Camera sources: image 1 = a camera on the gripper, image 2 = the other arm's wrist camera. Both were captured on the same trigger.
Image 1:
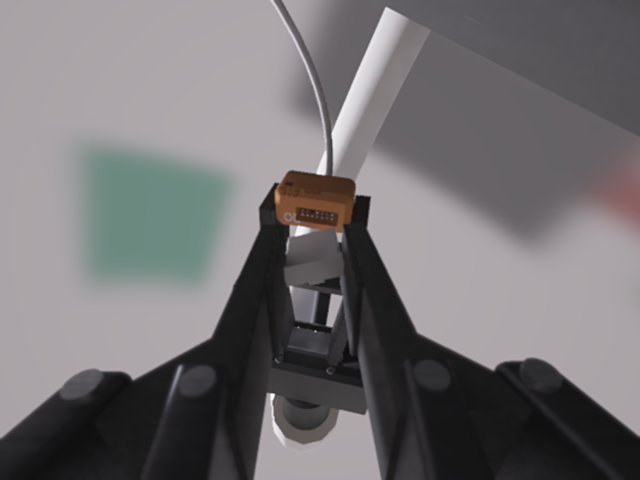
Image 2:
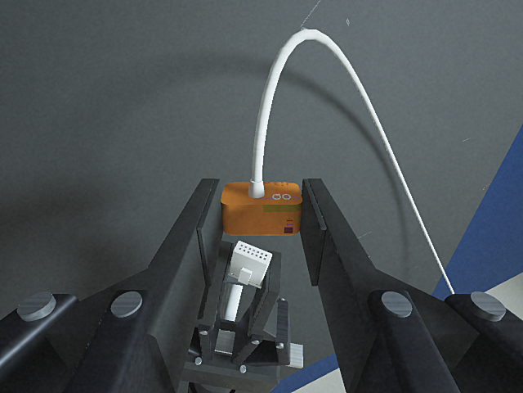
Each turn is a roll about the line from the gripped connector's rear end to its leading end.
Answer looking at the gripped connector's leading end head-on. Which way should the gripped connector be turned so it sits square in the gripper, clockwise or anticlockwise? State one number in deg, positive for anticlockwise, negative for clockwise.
13
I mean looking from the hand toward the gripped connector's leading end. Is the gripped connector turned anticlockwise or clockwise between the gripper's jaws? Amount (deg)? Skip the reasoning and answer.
13 degrees anticlockwise
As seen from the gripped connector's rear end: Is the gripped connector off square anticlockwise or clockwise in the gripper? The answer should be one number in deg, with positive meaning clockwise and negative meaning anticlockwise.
-13
